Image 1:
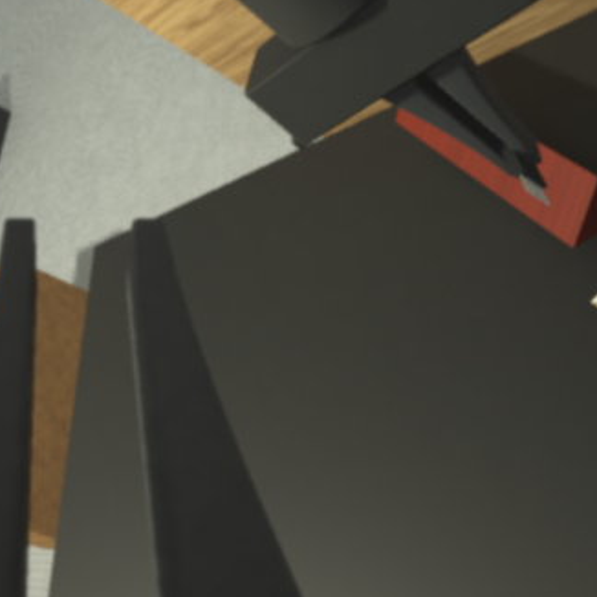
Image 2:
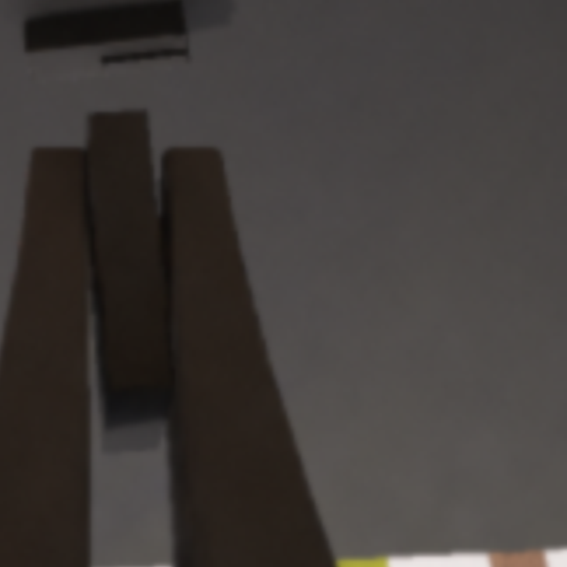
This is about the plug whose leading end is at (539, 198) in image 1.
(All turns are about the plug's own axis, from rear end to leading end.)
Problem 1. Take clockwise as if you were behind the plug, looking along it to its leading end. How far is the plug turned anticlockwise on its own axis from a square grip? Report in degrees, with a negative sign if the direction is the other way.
4
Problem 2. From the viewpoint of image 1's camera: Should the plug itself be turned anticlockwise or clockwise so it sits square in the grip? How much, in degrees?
anticlockwise, 4 degrees
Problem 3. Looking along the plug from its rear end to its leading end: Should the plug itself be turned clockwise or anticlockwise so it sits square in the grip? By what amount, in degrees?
clockwise, 4 degrees
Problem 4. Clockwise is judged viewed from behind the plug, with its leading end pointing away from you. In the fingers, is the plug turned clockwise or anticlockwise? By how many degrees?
anticlockwise, 4 degrees
